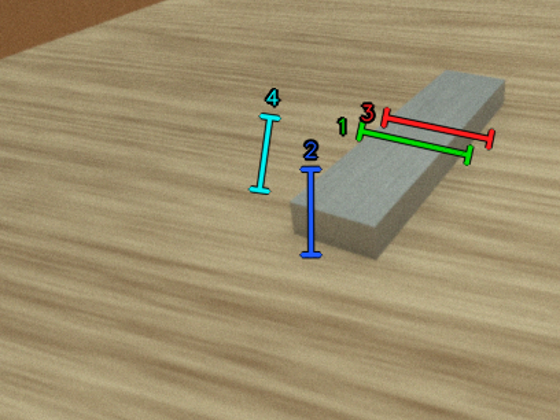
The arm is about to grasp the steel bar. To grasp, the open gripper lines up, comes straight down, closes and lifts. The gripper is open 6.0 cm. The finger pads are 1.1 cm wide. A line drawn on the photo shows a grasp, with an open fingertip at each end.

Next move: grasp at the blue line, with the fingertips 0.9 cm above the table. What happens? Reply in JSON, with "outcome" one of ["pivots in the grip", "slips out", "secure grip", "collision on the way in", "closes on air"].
{"outcome": "slips out"}
